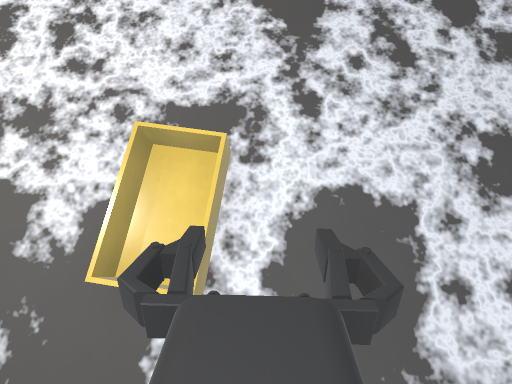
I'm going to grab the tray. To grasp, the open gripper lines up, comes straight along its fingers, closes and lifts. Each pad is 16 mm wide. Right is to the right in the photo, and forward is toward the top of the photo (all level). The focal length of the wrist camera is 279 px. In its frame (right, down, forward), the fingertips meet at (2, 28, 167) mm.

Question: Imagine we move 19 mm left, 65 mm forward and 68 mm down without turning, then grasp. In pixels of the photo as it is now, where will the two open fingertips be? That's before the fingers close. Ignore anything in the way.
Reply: (201, 175) and (275, 176)

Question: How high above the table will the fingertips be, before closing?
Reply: 30 mm

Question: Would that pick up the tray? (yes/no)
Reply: yes

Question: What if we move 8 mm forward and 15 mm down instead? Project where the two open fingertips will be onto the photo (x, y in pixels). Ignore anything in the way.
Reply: (210, 228) and (310, 230)

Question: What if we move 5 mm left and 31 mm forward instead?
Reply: (200, 188) and (304, 191)
